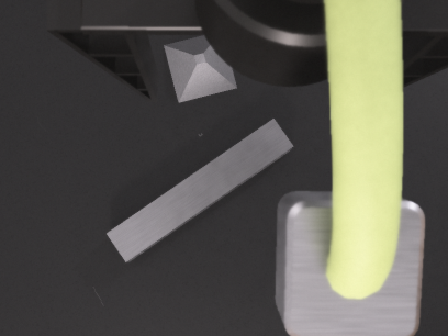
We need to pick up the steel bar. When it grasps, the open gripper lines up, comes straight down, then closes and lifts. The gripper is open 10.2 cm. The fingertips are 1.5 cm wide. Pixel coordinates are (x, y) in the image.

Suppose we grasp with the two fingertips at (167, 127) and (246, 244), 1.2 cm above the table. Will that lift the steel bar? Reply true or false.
true
